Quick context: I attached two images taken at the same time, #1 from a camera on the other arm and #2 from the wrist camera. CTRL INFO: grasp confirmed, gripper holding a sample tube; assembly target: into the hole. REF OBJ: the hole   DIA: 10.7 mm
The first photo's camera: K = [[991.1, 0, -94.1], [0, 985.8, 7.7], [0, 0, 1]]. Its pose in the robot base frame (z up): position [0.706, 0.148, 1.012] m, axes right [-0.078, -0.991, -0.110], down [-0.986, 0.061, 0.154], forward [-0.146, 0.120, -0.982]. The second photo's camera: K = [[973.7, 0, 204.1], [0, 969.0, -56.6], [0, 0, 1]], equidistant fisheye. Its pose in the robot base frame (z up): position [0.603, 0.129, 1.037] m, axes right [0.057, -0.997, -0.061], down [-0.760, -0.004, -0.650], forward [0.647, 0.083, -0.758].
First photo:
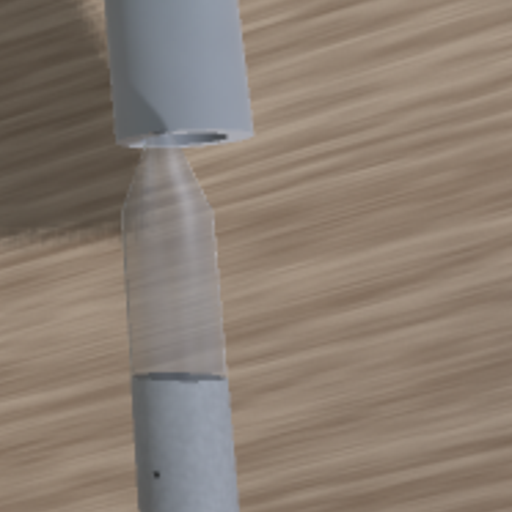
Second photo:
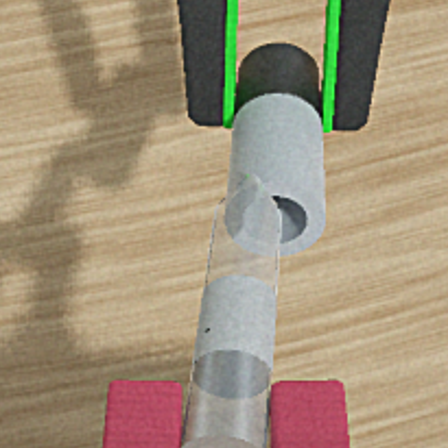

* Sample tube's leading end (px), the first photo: [160, 132]
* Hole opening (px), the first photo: [183, 139]
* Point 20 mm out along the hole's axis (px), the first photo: [200, 306]
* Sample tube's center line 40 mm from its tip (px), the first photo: [188, 508]
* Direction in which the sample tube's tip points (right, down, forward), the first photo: [0.00, -0.96, 0.27]
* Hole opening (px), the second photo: [274, 220]
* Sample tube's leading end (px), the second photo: [251, 179]
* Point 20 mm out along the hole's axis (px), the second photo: [272, 308]
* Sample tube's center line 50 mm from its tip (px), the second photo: [224, 435]
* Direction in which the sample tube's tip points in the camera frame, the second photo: [0.10, -0.43, 0.90]
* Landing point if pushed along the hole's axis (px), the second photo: [251, 179]
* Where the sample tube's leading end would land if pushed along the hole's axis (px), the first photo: [160, 130]
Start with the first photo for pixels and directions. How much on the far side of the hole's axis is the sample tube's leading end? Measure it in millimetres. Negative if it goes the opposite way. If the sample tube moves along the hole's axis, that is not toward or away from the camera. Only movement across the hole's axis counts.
-9.2
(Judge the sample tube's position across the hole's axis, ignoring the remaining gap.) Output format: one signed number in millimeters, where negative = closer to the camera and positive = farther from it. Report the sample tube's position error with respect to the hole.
-9.2
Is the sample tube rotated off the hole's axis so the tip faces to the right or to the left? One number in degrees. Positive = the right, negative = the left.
1
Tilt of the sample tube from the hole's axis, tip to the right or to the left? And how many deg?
Right, 1 degree
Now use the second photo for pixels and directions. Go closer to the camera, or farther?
Farther.
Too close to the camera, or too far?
Too close.
